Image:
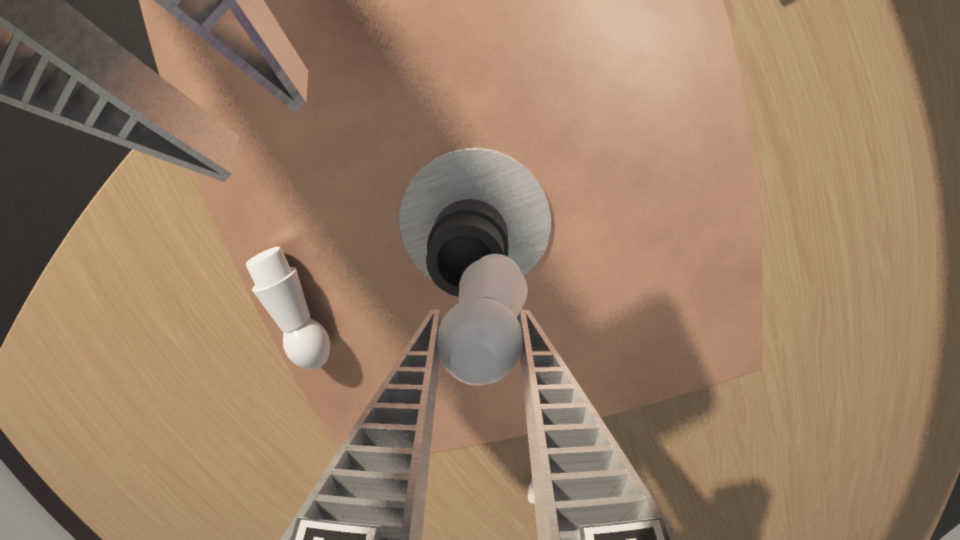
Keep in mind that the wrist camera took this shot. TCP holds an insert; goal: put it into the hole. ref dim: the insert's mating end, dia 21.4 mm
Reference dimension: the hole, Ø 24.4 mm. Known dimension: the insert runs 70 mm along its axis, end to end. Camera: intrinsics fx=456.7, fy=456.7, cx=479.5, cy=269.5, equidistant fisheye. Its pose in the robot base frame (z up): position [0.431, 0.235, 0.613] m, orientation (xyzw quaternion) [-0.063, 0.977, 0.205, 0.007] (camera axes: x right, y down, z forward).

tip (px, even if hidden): (496, 277)
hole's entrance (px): (465, 262)
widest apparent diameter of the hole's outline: 57 px
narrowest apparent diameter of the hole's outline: 52 px
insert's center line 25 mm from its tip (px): (490, 300)
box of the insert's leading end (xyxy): [472, 254, 520, 299]
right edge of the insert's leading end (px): (520, 280)
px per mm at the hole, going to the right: 2.3
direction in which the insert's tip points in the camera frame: [0.12, -0.34, 0.93]
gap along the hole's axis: 3.0 mm
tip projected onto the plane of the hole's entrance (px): (496, 274)
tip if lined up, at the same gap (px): (464, 265)
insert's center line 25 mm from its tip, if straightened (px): (495, 304)
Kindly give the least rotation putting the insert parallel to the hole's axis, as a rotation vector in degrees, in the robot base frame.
[-3, -5, 0]
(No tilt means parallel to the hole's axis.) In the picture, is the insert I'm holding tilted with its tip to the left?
No
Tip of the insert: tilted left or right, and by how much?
Right by 5°
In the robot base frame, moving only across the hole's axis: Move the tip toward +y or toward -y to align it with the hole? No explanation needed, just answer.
-y
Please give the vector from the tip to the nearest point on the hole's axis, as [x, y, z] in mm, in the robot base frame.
[14.0, -3.6, 0.0]
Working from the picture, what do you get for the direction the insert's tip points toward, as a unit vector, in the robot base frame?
[-0.09, 0.05, -0.99]
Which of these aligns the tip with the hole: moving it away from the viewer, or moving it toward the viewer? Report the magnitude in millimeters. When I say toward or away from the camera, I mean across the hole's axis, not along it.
toward, 4.1 mm
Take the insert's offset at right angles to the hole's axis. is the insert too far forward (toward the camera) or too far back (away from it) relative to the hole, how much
too far back, 4.1 mm
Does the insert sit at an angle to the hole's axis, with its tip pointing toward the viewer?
no
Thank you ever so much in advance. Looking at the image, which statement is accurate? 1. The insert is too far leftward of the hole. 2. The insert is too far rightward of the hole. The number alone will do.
2
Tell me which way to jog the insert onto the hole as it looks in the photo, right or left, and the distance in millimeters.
Left, 13.9 millimeters
